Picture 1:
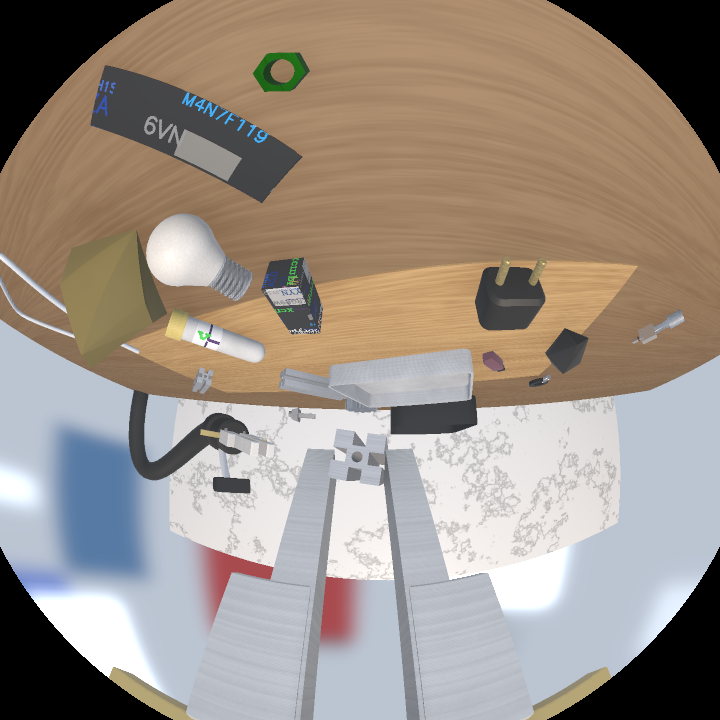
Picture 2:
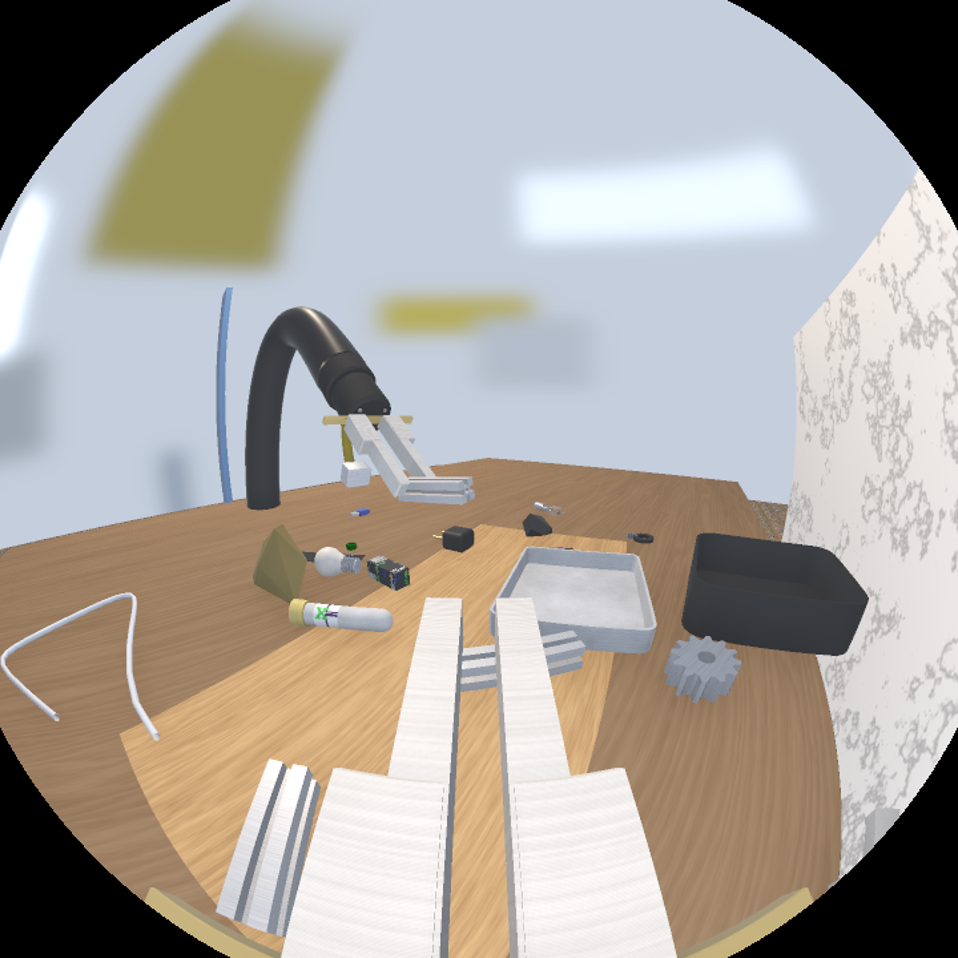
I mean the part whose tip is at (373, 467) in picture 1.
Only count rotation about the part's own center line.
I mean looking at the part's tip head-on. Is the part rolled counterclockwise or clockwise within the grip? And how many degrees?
counterclockwise, 9°
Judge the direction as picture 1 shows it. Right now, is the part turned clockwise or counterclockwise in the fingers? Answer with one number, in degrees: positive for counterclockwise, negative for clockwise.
-9
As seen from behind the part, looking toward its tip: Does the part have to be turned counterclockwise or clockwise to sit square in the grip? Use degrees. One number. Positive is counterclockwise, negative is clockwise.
9
